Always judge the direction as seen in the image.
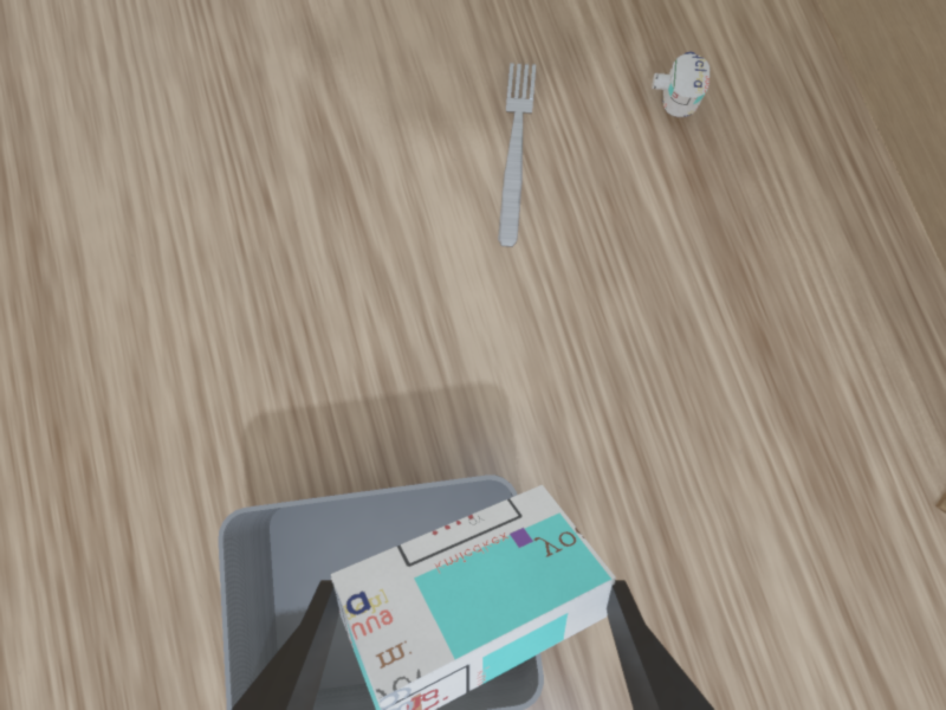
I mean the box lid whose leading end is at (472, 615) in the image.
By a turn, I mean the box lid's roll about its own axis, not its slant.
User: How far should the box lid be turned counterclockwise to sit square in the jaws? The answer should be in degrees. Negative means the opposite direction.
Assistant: -28
